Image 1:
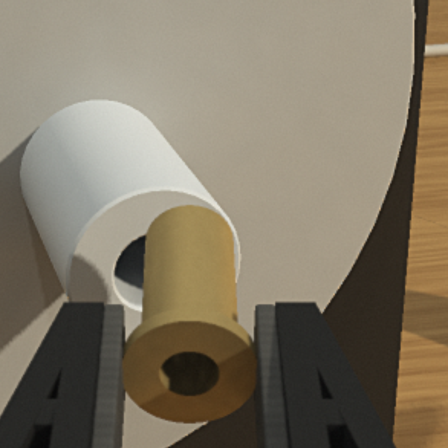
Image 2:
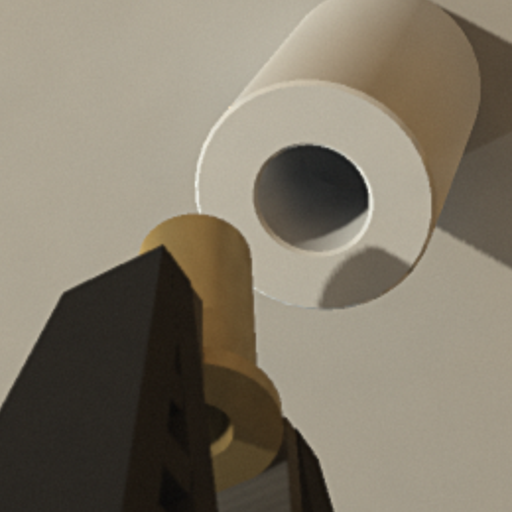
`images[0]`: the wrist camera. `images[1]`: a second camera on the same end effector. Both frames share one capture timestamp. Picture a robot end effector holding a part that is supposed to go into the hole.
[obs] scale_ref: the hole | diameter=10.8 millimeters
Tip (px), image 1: (189, 241)
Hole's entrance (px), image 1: (155, 272)
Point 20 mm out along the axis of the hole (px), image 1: (203, 350)
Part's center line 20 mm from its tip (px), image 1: (189, 355)
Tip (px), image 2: (195, 261)
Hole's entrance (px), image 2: (312, 200)
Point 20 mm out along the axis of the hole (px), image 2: (259, 291)
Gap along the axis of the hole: 0.0102 m
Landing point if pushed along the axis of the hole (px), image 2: (225, 217)
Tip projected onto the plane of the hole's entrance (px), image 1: (165, 207)

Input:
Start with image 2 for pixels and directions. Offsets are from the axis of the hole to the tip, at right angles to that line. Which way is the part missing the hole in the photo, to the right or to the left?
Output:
It's missing it to the left.

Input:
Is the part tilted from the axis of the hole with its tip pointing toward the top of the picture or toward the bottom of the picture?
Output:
Up

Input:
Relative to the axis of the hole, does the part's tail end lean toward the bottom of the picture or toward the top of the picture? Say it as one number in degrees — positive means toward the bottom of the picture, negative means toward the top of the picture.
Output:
10

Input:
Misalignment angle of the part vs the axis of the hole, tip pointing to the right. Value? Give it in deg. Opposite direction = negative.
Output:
-16

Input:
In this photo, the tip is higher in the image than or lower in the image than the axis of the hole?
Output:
Lower

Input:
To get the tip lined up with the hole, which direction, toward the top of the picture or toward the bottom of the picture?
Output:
Up

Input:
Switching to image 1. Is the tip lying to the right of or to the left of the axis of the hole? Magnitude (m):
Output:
Right, 0.0014 m

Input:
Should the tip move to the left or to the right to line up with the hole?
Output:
Left
